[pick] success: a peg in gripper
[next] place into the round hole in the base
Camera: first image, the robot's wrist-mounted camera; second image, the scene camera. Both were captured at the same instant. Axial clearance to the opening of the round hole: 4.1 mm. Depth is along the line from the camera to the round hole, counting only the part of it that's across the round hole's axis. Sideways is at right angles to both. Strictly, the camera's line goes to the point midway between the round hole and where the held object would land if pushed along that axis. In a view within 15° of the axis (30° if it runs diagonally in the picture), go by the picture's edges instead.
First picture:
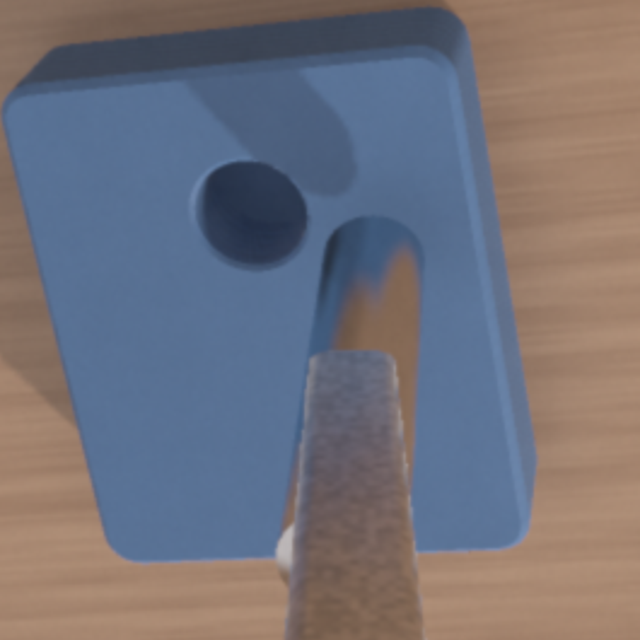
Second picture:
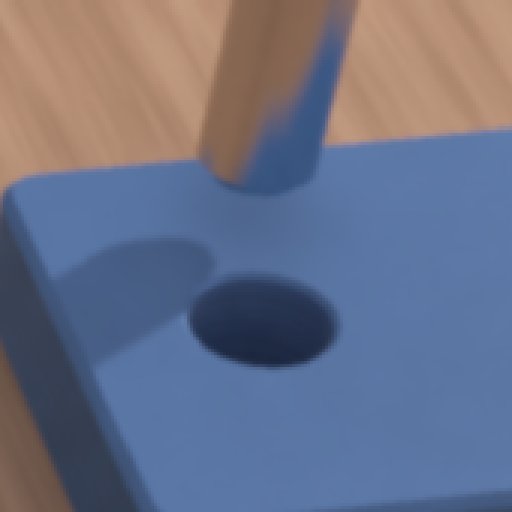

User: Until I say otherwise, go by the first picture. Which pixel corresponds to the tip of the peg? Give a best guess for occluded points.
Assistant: [374, 251]
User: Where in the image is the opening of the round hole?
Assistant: [249, 215]
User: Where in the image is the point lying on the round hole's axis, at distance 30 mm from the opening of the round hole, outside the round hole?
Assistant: [159, 396]
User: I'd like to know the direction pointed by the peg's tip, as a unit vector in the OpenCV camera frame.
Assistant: [0.06, -0.37, 0.93]
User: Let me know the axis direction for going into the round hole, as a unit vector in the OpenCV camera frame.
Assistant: [0.16, -0.30, 0.94]
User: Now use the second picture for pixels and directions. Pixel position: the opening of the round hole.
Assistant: [261, 319]
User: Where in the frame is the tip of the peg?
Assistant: [252, 174]
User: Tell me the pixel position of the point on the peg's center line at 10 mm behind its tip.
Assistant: [282, 54]
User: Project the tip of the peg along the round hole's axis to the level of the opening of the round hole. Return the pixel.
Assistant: [244, 219]
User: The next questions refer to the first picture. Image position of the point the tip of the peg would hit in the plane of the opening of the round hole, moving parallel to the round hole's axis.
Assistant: [381, 230]
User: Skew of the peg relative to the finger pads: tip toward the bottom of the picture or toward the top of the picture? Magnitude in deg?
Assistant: 4 degrees up
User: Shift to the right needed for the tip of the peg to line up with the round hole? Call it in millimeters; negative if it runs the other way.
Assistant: -11.8
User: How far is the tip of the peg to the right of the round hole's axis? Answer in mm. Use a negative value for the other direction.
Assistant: 11.8
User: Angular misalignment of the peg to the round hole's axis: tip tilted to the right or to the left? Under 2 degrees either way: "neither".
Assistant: Left
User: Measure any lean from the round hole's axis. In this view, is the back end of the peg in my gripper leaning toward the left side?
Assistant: No
